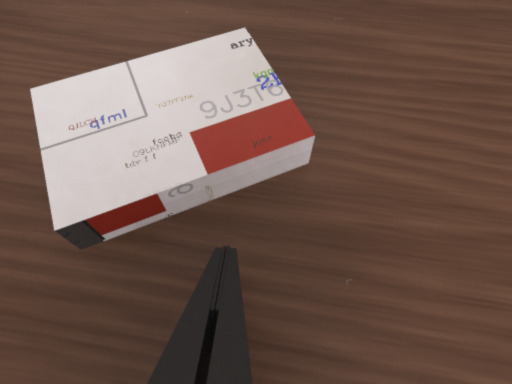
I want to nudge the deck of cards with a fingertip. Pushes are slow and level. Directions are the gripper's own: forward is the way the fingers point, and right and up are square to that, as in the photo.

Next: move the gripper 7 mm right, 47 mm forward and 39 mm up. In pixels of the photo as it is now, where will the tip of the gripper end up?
[253, 116]

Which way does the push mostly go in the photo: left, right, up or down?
up

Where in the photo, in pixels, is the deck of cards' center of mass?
[171, 126]

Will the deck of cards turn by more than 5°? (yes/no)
yes

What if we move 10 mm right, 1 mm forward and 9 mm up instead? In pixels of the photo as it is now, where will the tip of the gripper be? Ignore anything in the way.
[260, 239]

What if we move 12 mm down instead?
[227, 294]
